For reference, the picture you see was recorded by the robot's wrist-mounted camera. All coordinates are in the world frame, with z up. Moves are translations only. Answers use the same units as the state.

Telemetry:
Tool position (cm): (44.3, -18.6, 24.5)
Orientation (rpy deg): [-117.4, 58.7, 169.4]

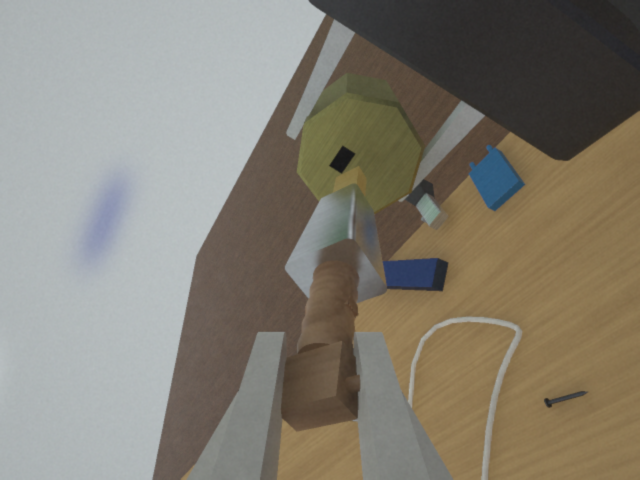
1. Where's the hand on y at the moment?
-18.6 cm

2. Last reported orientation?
[-117.4, 58.7, 169.4]
